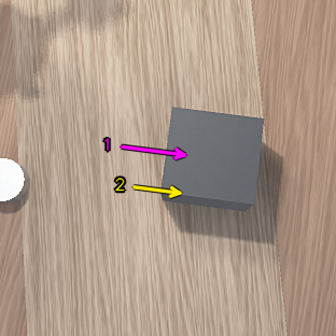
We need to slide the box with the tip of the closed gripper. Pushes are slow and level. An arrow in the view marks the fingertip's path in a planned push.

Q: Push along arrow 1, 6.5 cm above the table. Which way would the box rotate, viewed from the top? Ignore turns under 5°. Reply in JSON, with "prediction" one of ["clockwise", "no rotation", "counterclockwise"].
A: {"prediction": "no rotation"}

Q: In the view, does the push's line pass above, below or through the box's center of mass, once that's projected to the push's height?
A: Through it

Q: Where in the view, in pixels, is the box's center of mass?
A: [210, 161]

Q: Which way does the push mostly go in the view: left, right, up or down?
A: right
